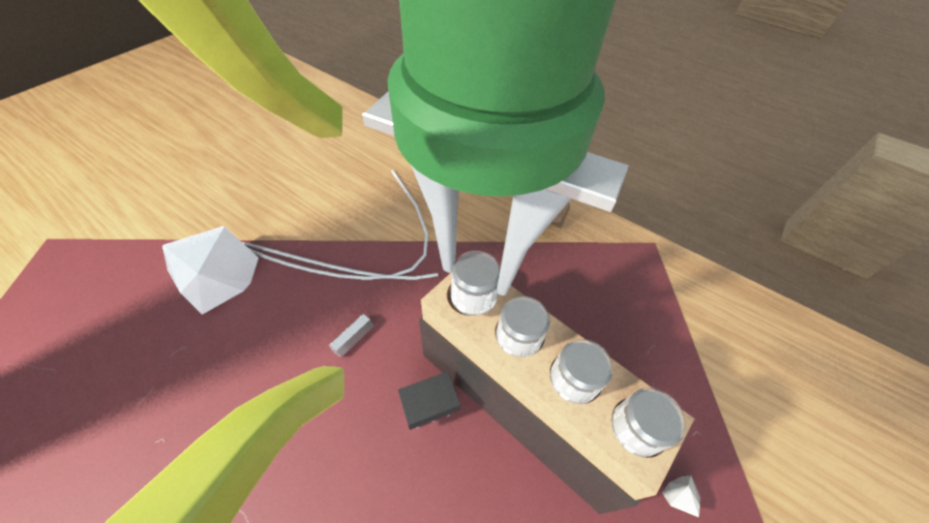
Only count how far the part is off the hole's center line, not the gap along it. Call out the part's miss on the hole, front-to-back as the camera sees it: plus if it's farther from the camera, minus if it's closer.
-5.8 mm
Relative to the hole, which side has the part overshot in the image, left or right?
Right
